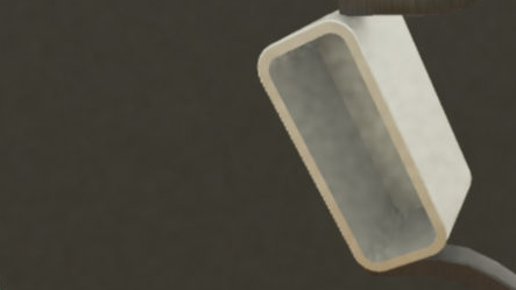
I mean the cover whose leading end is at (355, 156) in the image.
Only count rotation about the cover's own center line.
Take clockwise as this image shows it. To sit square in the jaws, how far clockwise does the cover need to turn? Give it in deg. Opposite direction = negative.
23

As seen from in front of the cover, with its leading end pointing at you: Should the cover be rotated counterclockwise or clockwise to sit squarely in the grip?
Clockwise
